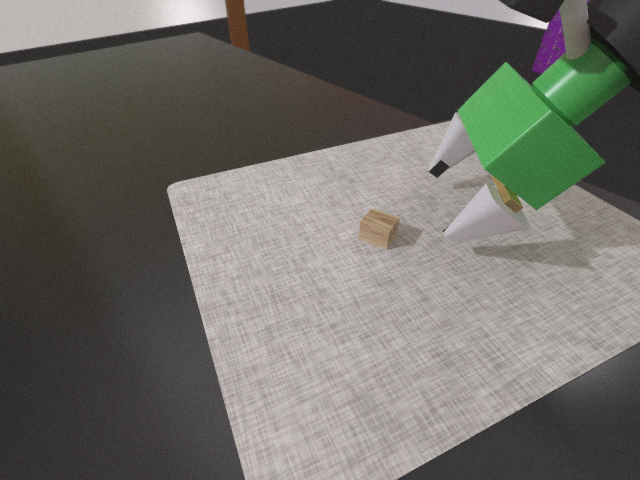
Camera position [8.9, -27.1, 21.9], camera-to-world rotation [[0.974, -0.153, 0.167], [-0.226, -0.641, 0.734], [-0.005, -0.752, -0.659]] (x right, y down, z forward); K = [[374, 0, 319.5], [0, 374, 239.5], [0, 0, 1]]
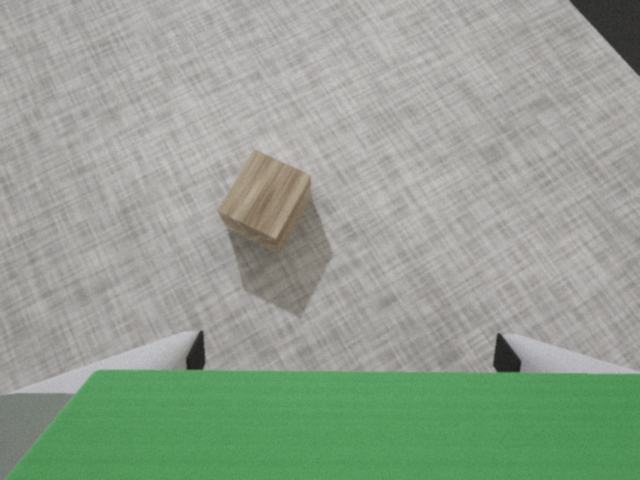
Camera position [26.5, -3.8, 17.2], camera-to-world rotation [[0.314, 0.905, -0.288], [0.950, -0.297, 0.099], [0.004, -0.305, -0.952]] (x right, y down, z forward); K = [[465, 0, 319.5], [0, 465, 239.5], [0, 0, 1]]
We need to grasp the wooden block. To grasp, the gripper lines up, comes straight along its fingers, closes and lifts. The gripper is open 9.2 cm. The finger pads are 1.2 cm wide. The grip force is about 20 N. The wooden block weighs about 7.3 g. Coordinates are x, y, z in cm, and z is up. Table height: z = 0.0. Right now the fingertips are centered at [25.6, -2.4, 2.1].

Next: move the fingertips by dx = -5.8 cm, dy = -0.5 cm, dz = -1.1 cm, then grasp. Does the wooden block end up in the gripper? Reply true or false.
true

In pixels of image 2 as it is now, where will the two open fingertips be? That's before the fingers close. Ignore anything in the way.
[160, 202] and [405, 204]

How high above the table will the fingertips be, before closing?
1.0 cm
